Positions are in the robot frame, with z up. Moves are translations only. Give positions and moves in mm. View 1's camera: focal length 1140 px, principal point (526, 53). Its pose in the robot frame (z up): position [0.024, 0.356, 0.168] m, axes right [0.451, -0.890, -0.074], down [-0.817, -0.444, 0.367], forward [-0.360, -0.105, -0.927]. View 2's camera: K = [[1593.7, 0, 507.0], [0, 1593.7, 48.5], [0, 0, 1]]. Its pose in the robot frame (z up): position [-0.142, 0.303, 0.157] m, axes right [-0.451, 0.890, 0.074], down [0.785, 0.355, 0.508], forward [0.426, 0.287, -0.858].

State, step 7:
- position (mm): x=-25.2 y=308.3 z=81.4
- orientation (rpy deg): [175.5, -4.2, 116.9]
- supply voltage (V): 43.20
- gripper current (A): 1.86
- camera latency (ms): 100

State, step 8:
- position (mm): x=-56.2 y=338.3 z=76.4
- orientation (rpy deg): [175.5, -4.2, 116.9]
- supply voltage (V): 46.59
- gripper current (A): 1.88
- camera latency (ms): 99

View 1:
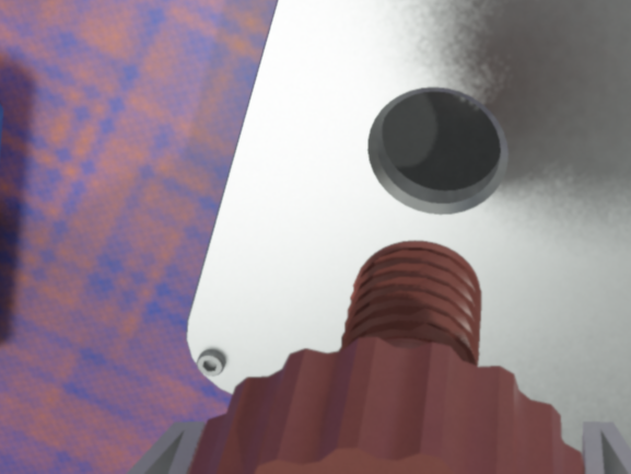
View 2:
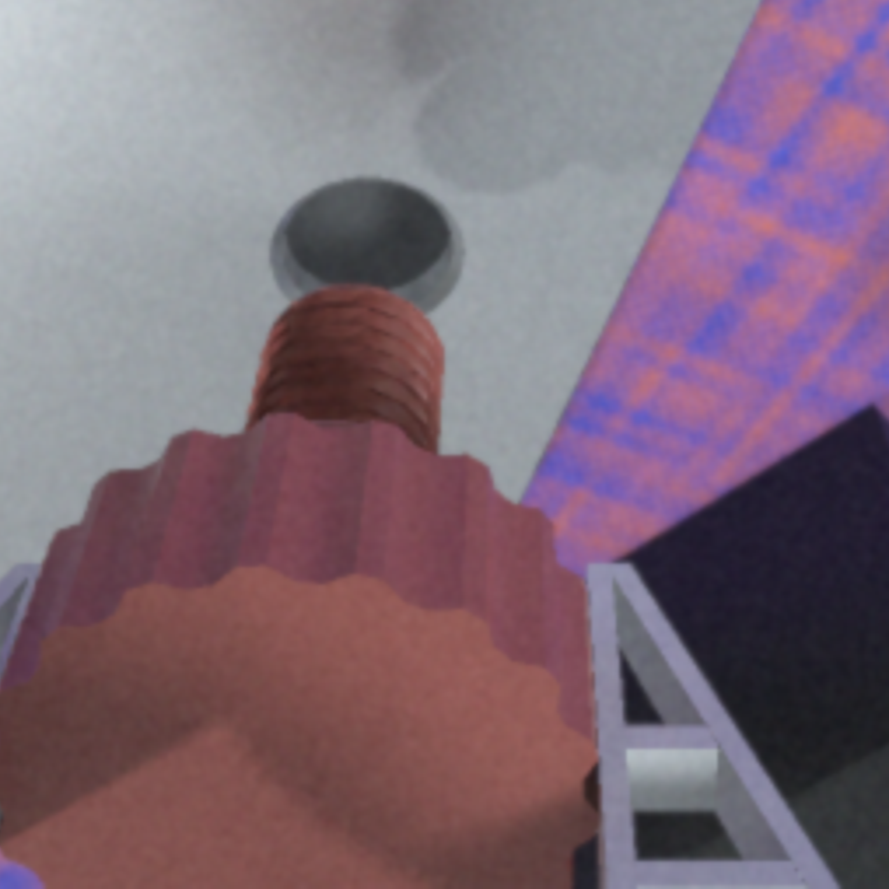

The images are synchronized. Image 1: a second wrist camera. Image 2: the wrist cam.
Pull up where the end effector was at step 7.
x=-25.2 y=308.3 z=81.4
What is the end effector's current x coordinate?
-56.2 mm
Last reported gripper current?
1.88 A
